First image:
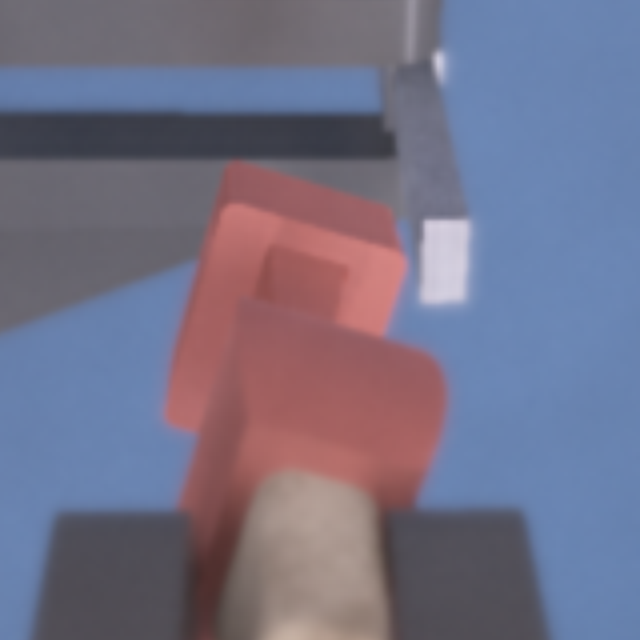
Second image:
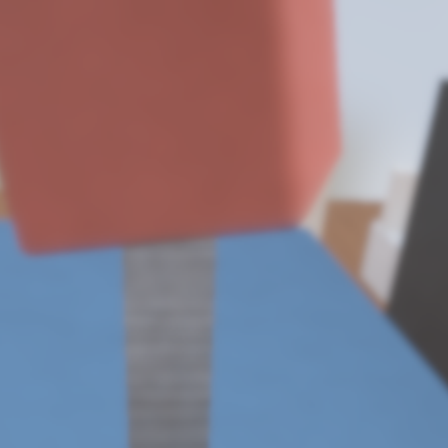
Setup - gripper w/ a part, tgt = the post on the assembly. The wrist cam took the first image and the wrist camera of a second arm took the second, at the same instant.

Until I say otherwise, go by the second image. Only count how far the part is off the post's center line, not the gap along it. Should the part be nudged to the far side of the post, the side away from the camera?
Yes
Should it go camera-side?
No.
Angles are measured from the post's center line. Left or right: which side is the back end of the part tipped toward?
Left
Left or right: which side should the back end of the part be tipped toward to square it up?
Right
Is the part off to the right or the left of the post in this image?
The right
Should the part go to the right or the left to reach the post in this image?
The left
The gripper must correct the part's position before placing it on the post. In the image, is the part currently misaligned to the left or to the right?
To the right
